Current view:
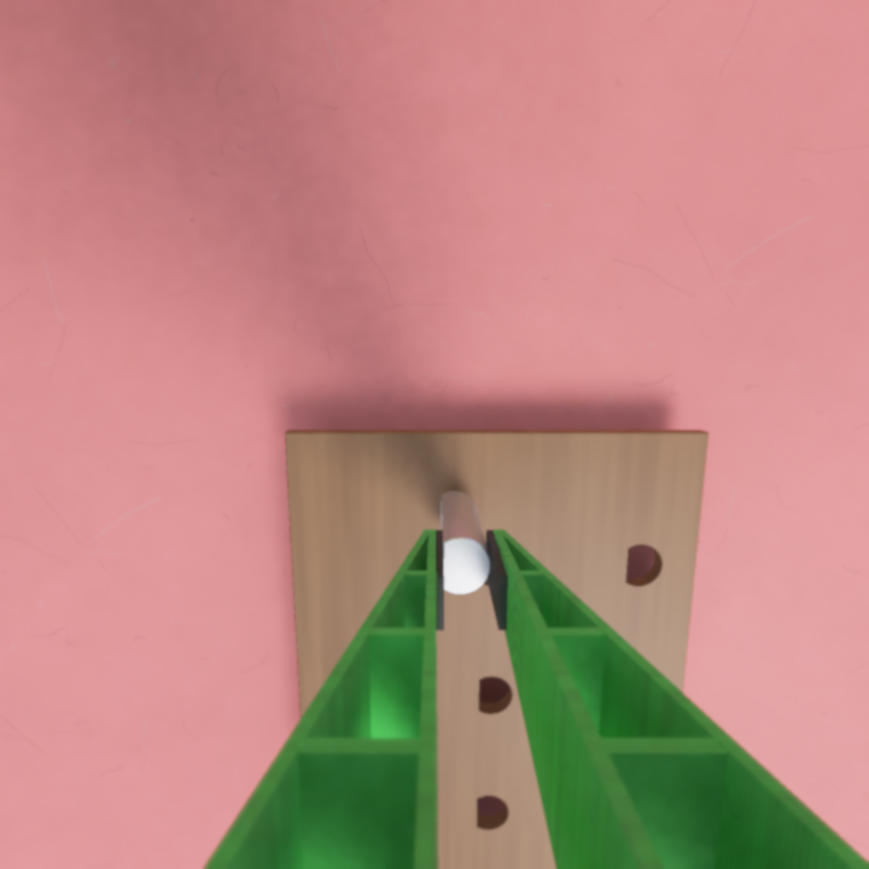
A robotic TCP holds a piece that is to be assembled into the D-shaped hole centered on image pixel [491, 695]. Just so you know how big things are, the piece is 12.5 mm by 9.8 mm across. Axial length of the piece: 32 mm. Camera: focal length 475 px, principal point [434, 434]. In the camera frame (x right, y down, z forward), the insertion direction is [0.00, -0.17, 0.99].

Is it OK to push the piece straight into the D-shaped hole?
Not yet. Move the piece 3 mm right and 59 mm to the far side. Then slide it straight in.
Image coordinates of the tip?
[454, 512]
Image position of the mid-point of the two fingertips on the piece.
[463, 551]
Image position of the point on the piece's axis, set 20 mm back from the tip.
[457, 542]
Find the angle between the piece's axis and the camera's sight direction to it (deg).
20
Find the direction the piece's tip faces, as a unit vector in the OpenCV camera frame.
[0.00, -0.18, 0.98]
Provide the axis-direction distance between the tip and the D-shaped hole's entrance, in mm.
3
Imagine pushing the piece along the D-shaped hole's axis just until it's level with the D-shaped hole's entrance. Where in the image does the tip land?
[453, 509]
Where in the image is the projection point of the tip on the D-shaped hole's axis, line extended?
[492, 702]
